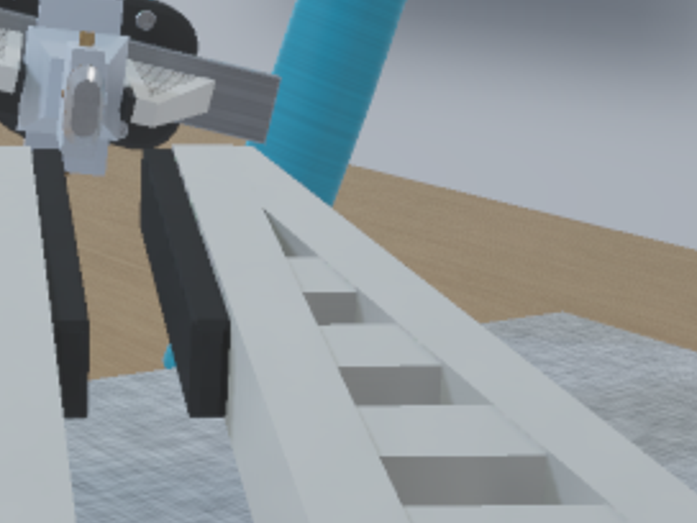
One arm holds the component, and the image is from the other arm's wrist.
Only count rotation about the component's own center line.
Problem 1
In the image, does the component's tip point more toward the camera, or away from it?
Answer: Toward

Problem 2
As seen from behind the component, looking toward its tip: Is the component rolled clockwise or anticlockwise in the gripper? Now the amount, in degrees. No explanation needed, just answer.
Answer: 8 degrees clockwise
